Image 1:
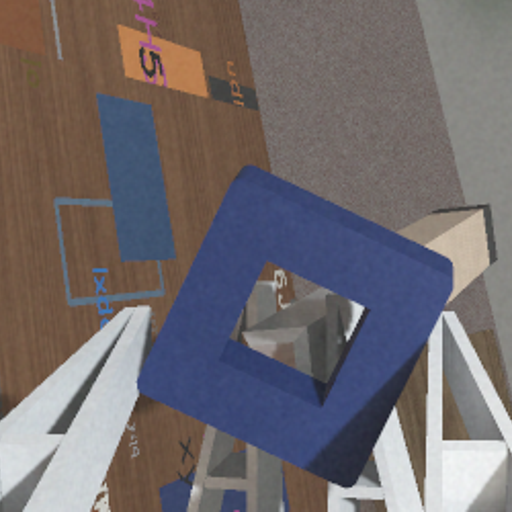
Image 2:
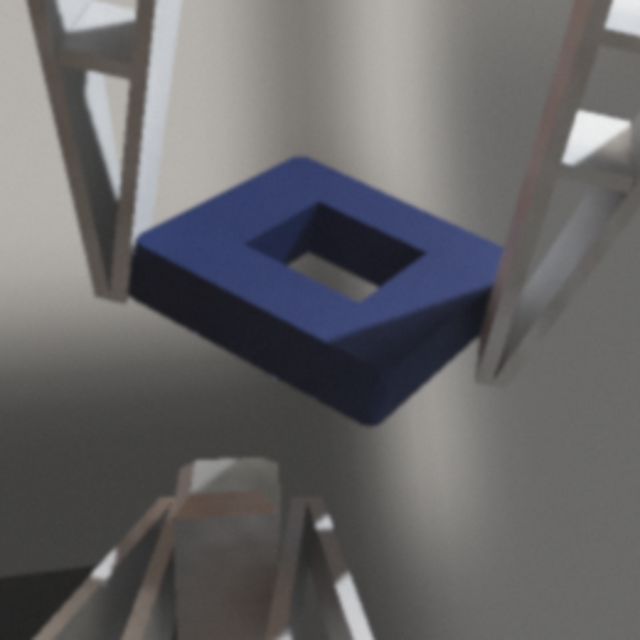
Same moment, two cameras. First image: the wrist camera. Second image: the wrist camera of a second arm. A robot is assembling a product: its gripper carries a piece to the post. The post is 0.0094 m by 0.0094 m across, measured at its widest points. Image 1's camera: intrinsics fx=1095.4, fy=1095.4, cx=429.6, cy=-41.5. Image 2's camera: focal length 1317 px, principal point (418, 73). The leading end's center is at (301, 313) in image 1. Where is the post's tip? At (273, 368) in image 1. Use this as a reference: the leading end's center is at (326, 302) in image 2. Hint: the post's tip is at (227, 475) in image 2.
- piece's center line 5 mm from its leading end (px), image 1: (295, 330)
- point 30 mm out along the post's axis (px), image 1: (169, 440)
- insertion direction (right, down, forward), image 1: [0.23, 0.10, 0.97]
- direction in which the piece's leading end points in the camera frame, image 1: [0.01, -0.08, 1.00]
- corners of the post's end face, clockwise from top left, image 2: (194, 461), (261, 457), (260, 489), (190, 493)
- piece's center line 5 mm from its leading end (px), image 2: (335, 259)
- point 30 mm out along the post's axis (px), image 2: (216, 161)
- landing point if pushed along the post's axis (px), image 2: (328, 426)
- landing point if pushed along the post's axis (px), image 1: (335, 292)

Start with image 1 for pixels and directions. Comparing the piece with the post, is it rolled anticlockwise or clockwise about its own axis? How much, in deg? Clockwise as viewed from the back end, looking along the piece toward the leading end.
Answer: 34° clockwise

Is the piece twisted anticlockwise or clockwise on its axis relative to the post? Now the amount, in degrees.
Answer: 34° clockwise

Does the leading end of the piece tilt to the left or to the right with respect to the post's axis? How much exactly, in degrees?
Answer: 13° left

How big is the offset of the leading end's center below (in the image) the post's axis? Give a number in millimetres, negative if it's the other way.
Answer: -10.2

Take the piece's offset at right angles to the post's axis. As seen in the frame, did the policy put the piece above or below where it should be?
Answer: Above

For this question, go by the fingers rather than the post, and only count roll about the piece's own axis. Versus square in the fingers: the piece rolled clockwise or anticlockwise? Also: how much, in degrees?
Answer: 25° clockwise

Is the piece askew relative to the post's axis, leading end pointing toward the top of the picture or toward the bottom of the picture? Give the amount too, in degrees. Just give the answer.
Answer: 11° up

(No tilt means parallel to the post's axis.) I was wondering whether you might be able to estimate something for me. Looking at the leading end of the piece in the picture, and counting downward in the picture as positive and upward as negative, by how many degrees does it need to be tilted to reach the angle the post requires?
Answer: +11°
